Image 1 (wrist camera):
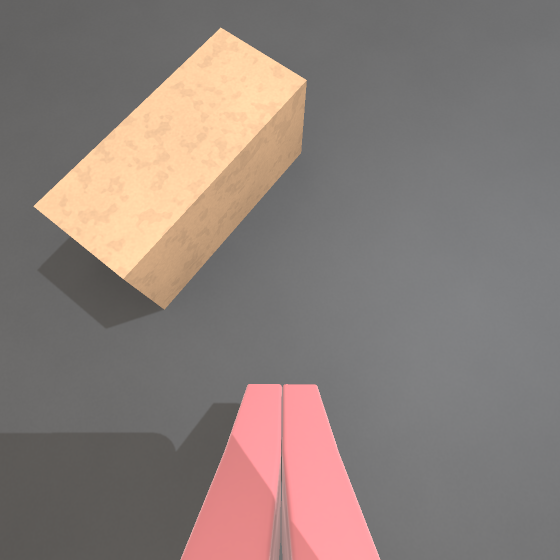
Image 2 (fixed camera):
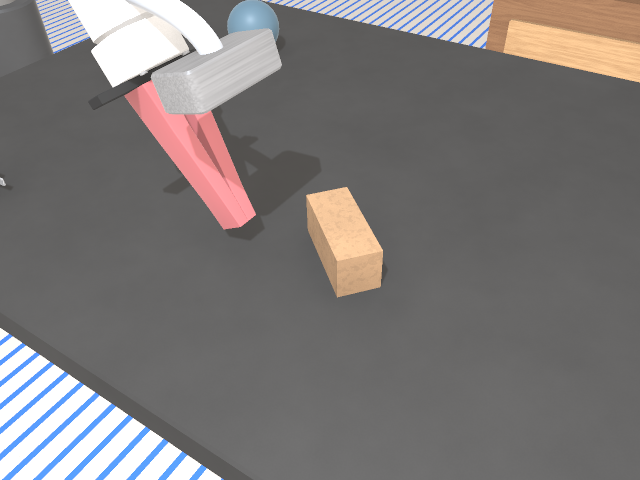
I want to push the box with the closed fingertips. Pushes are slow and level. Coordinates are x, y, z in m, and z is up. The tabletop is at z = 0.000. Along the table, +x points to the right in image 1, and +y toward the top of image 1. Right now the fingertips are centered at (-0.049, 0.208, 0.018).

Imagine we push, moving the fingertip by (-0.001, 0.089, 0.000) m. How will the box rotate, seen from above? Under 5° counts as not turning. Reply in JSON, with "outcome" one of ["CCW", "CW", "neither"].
{"outcome": "CCW"}
